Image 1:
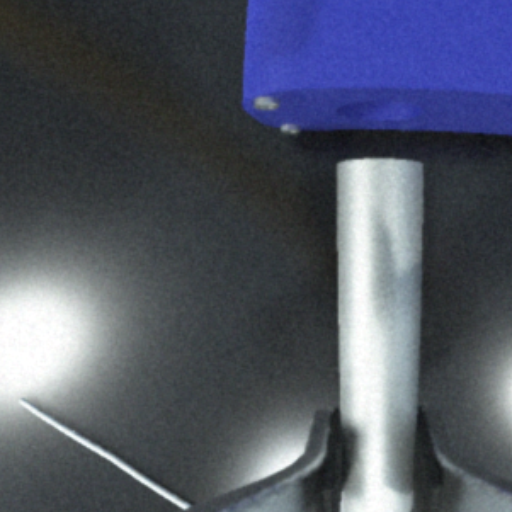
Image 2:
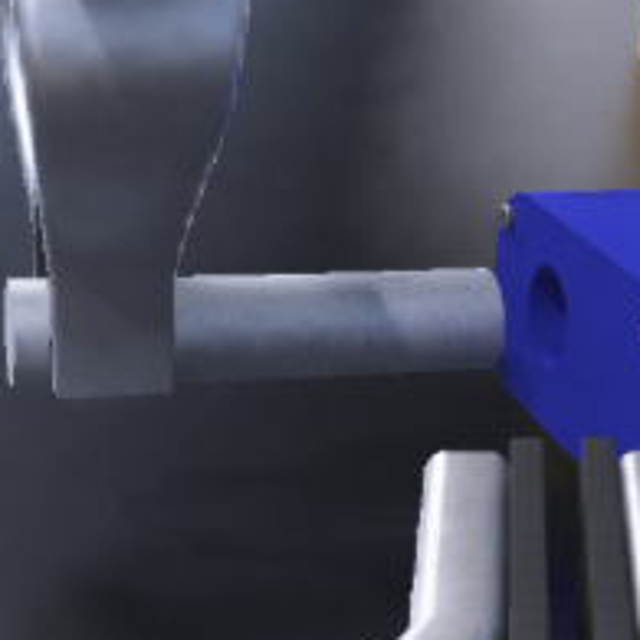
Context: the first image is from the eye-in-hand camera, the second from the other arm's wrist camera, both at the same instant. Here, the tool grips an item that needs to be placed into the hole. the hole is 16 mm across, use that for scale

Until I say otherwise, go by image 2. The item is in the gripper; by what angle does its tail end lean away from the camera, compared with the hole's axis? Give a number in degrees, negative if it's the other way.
0
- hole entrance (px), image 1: (380, 111)
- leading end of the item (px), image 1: (380, 164)
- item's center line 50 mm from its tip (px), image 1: (378, 419)
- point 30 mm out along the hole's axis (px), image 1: (379, 272)
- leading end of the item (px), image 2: (486, 318)
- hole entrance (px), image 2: (547, 315)
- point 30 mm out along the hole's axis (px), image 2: (360, 324)
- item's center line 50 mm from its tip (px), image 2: (161, 330)
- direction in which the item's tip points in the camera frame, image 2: [0.93, 0.02, 0.36]
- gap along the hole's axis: 10 mm
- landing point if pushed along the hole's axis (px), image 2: (547, 315)
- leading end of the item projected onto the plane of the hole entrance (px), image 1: (380, 111)
